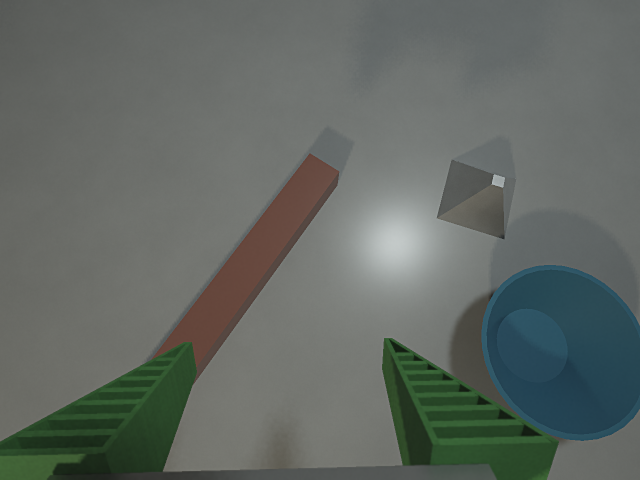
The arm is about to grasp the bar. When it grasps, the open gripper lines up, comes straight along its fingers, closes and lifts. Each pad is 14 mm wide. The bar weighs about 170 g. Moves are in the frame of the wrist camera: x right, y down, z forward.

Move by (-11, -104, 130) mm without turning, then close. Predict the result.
The fingers miss it, and close on air.

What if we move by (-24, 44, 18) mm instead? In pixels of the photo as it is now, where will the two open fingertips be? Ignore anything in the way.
(152, 448) and (317, 444)

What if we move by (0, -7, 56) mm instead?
(234, 307) and (363, 304)
